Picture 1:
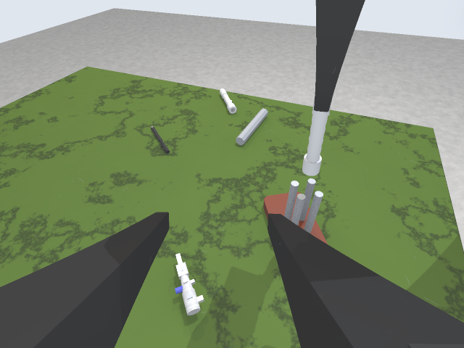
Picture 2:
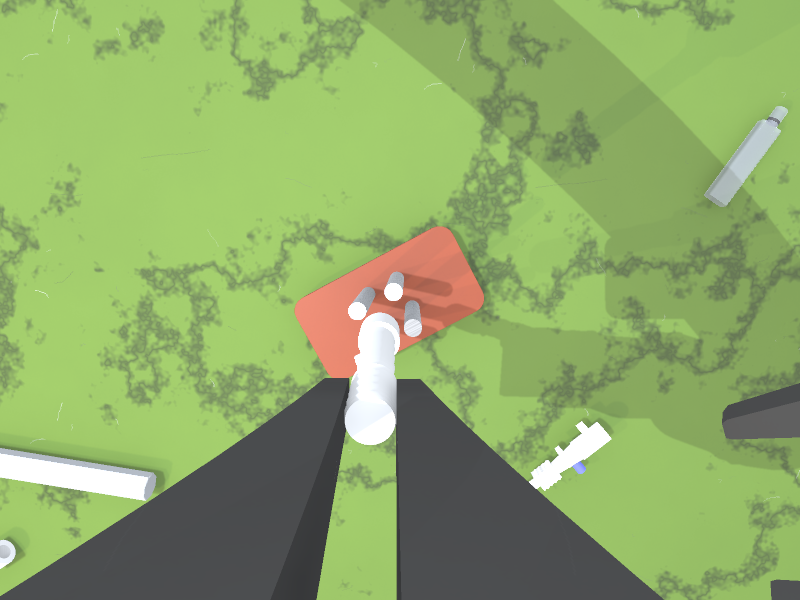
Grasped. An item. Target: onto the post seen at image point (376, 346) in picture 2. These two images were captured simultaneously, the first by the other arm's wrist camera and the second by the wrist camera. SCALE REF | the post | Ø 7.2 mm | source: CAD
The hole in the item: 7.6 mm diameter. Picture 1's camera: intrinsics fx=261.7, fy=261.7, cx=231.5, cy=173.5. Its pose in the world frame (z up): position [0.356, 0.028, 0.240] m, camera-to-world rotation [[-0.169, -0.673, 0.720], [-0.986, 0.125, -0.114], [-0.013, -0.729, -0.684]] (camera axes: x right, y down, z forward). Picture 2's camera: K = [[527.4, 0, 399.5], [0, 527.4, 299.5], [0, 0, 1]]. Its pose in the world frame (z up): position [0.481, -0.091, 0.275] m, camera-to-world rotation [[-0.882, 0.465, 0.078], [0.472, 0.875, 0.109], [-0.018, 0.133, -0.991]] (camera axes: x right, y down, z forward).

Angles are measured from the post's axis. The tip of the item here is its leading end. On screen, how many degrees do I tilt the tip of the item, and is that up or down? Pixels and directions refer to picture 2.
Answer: 3°, down

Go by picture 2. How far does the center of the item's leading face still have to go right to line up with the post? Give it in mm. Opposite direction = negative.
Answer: -2.5

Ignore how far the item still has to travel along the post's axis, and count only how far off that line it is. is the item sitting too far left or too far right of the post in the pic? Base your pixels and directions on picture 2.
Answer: too far right

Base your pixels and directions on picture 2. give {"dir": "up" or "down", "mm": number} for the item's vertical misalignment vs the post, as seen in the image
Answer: {"dir": "up", "mm": 10.5}

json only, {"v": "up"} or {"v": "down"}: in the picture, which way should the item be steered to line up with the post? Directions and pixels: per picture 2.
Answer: {"v": "down"}

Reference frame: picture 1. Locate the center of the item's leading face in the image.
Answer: [310, 170]

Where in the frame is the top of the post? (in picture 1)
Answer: [294, 183]

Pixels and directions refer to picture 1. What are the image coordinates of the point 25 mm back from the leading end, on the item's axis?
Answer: [314, 147]

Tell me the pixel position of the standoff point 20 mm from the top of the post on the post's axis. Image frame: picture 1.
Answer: [298, 167]

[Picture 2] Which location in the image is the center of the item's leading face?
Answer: [380, 331]

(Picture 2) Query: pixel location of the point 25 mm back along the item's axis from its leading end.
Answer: [377, 351]

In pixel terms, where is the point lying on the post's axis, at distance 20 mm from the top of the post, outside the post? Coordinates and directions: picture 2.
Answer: [373, 359]

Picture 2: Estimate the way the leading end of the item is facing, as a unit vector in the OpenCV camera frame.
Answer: [-0.01, -0.19, 0.98]

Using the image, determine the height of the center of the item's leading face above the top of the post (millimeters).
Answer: 21.3 mm

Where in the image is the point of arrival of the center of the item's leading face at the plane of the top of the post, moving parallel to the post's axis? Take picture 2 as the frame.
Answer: [383, 321]

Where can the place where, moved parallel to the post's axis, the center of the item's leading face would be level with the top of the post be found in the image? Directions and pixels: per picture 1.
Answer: [306, 187]

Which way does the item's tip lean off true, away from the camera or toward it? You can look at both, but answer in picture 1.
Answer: Away

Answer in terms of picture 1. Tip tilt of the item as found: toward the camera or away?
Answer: As found, the tip is tilted 2° away from the camera.
